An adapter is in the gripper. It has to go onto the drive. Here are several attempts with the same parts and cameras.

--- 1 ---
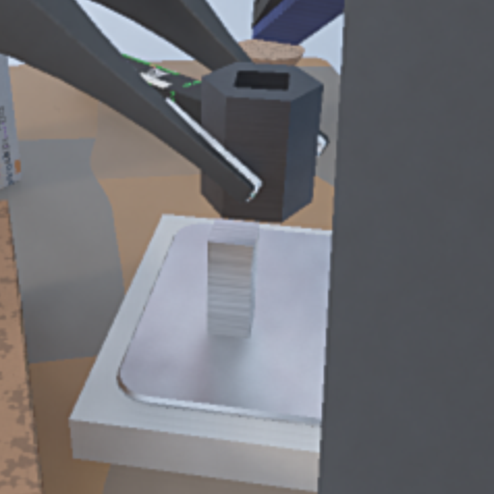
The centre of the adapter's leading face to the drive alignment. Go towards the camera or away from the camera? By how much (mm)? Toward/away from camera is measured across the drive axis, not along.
1 mm away

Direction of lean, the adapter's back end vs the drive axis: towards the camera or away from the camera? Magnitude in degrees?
0.0°

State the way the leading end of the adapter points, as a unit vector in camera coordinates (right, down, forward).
[-0.02, 0.85, 0.52]

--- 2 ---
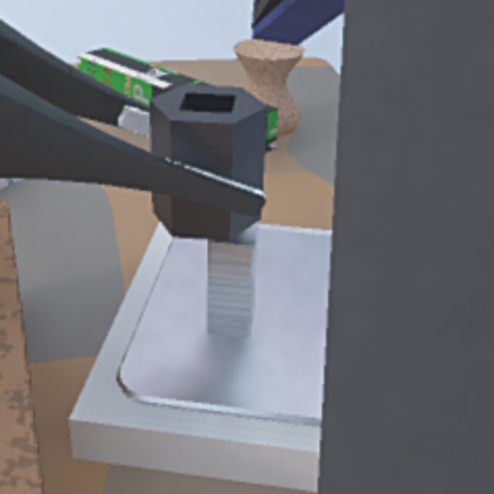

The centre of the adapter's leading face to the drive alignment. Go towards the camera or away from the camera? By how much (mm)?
1 mm towards

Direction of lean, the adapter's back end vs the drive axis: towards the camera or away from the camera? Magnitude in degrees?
0.2° away

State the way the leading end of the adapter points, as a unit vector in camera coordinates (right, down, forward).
[-0.02, 0.85, 0.52]
